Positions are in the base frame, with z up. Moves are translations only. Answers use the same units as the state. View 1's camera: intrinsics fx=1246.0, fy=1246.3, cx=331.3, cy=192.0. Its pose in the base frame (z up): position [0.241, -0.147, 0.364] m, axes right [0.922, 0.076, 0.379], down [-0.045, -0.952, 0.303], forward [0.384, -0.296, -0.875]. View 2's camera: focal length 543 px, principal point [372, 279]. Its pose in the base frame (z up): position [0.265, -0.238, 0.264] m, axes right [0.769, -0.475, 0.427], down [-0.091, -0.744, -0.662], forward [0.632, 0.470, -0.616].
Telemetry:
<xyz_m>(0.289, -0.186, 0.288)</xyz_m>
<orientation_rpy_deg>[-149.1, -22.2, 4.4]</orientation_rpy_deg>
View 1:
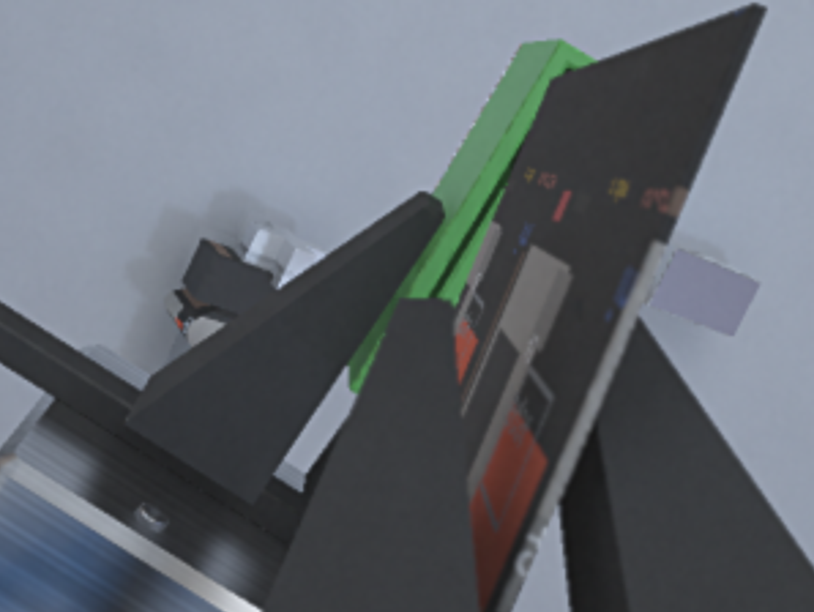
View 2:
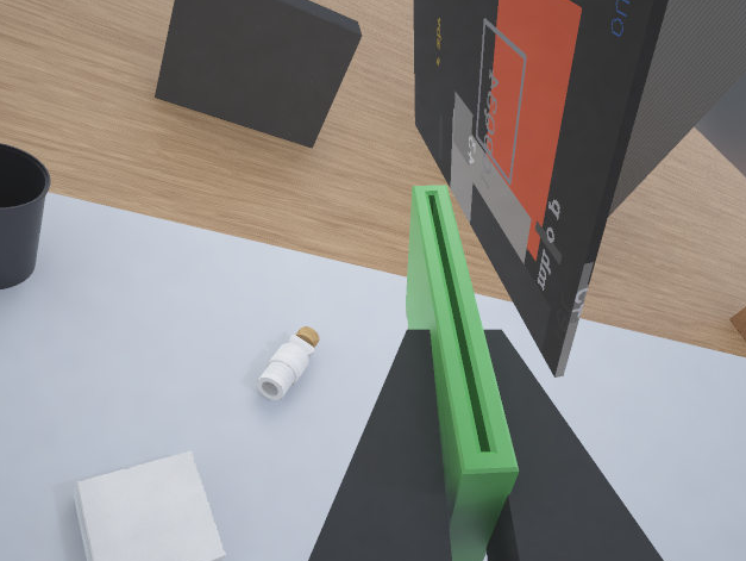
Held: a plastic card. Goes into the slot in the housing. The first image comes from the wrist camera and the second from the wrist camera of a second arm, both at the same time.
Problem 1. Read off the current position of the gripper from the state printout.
(0.289, -0.186, 0.288)
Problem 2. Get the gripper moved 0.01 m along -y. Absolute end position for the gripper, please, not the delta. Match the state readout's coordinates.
(0.289, -0.196, 0.288)
